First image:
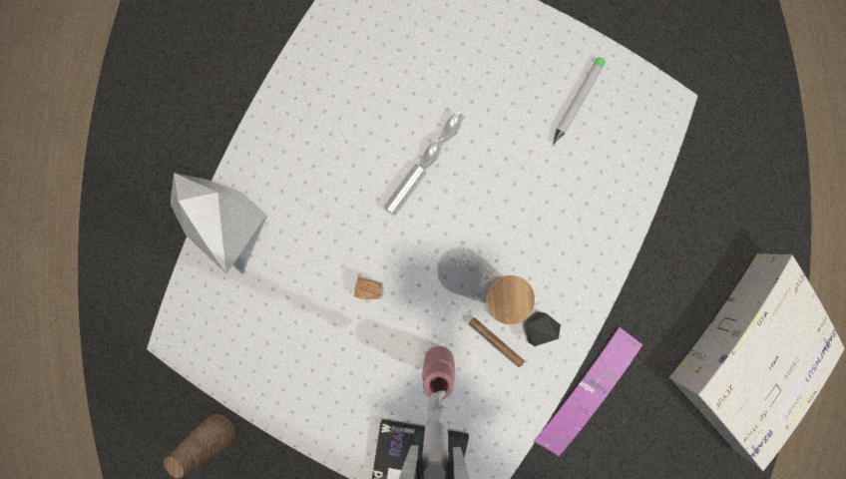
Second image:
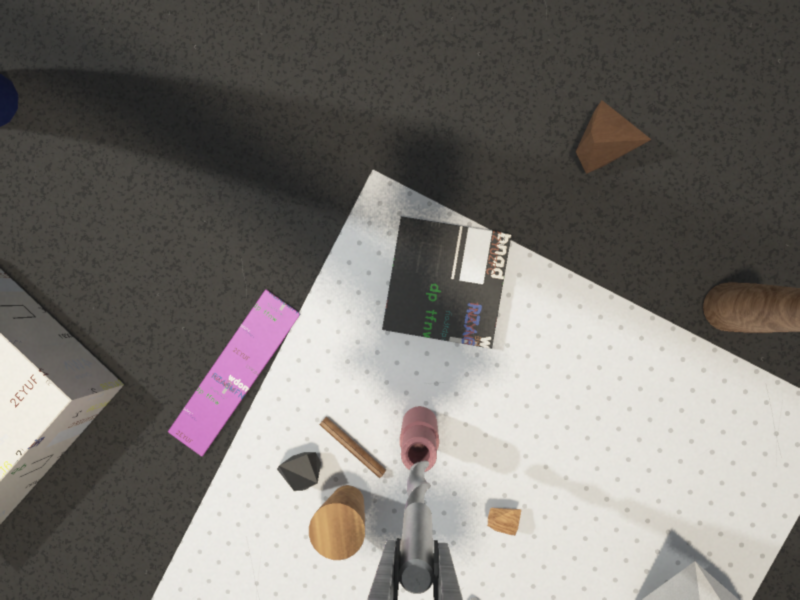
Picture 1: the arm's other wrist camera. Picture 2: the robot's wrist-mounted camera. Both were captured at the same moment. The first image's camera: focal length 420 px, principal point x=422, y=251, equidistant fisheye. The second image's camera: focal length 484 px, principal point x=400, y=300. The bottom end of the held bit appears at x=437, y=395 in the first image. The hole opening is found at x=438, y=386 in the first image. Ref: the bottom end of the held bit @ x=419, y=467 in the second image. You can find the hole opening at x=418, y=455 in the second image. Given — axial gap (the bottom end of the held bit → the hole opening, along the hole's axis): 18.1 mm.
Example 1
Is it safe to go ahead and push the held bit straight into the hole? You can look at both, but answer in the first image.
Yes. It's lined up and straight, so slide it straight in.
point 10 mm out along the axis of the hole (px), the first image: x=438, y=391
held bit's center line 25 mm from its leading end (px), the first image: x=436, y=410
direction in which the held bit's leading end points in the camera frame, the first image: [0.05, 0.00, 1.00]
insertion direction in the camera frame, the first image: [0.05, -0.01, 1.00]
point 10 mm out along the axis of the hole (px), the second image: x=418, y=461
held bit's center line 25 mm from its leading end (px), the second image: x=418, y=486
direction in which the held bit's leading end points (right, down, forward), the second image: [0.05, -0.02, 1.00]
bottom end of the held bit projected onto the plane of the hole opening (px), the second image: x=419, y=455
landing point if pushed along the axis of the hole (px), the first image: x=437, y=386
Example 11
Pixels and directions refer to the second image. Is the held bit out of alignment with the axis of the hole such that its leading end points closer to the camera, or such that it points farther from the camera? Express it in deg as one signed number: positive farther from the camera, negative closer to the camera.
0
